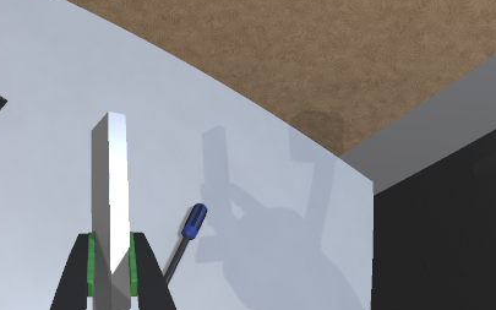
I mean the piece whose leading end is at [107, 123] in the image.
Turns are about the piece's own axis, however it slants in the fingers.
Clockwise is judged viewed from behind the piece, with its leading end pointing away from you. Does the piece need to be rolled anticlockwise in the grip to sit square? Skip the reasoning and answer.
yes
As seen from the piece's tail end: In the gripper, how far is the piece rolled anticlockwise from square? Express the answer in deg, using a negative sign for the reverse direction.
-23.1
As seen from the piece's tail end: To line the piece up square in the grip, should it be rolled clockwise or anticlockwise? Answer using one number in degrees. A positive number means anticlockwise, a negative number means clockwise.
23.1
